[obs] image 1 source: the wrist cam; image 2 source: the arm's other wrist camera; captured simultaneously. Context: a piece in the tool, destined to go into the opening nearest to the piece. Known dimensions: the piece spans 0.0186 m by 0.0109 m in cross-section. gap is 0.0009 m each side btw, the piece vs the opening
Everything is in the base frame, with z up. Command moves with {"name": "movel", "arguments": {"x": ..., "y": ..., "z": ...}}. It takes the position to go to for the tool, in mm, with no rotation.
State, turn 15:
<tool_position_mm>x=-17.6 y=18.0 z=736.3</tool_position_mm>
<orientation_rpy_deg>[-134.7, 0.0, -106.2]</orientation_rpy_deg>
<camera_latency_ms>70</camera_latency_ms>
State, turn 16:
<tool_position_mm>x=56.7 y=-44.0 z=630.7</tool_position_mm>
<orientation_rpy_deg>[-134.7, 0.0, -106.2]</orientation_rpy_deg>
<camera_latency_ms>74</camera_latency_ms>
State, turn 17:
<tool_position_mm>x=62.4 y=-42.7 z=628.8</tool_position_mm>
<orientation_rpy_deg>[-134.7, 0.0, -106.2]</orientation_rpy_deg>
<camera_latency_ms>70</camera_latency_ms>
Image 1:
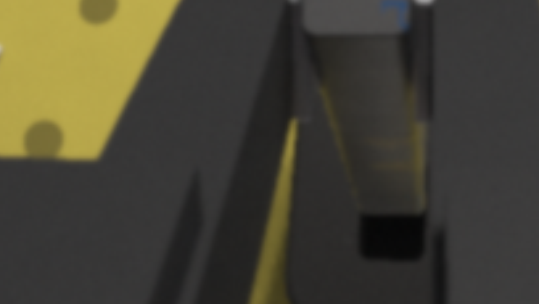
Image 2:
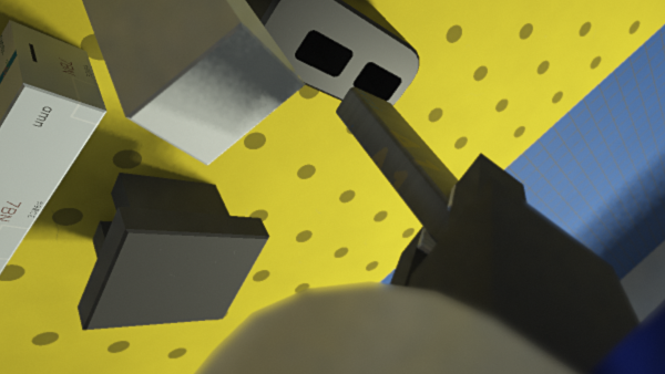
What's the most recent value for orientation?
[-134.7, 0.0, -106.2]
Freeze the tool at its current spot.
{"name": "movel", "arguments": {"x": 62.4, "y": -42.7, "z": 628.8}}
